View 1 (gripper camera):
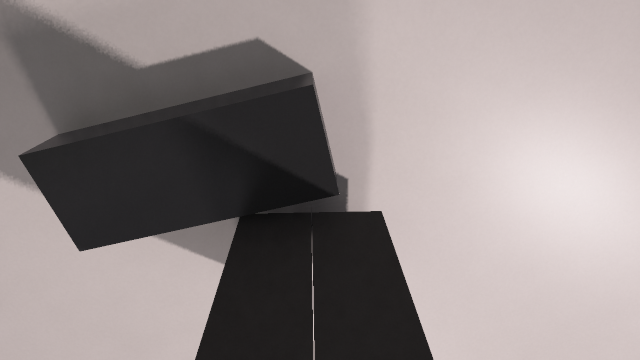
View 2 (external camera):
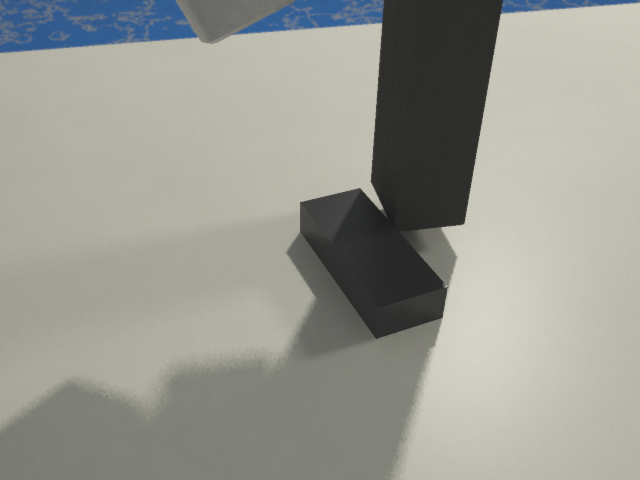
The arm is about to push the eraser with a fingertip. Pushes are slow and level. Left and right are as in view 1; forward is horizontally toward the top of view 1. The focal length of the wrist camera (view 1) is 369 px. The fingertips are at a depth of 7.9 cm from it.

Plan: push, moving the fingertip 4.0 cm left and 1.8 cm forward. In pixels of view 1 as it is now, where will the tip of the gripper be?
(101, 183)

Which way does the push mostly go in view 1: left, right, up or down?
left

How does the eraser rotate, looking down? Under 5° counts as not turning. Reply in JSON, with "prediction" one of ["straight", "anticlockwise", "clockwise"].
{"prediction": "clockwise"}

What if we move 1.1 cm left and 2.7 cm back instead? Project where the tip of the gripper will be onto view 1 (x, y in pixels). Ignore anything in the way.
(268, 345)
